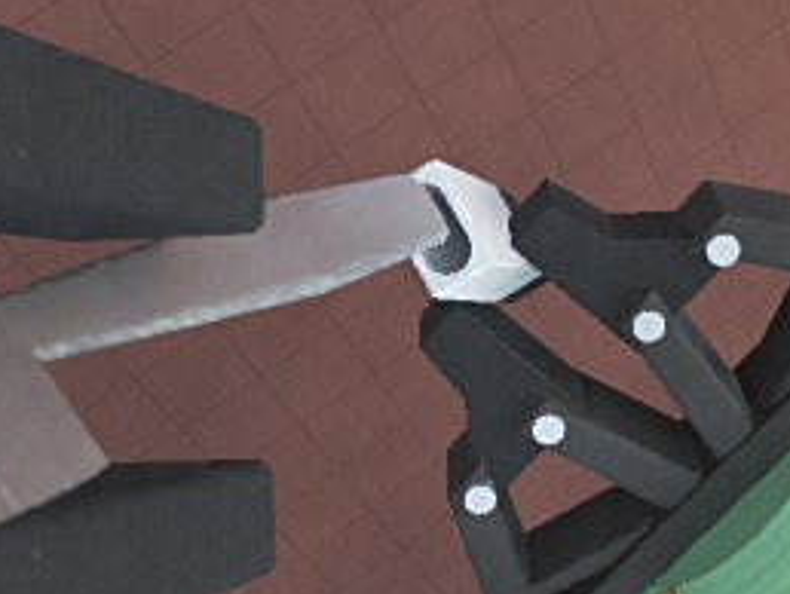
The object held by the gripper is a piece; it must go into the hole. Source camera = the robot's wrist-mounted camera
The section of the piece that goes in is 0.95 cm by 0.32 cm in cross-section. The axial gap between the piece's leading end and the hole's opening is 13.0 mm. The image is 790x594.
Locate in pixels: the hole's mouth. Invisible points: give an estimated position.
(434, 228)
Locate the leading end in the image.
(428, 207)
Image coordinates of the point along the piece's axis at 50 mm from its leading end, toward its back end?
(296, 246)
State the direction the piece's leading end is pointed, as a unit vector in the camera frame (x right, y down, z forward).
[0.14, -0.16, 0.98]
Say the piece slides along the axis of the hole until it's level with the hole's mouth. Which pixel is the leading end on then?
(453, 215)
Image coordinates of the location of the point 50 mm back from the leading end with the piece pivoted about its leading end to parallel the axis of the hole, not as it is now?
(285, 162)
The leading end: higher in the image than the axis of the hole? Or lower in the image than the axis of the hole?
higher
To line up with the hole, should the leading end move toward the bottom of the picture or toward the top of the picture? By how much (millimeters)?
down, 1.7 mm
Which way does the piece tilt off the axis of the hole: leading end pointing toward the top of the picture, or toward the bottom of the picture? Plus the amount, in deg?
up, 8°
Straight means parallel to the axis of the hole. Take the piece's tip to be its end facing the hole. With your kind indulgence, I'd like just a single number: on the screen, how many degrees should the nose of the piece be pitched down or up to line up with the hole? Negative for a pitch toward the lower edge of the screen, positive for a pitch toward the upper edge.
-8°
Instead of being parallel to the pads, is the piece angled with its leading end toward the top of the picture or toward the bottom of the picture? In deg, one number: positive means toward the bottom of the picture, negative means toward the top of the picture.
-8
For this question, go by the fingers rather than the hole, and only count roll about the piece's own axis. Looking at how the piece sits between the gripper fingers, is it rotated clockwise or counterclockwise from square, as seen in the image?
Counterclockwise
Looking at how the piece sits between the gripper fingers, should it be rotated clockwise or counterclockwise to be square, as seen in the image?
Clockwise
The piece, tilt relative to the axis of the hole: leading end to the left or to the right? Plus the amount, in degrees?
left, 1°
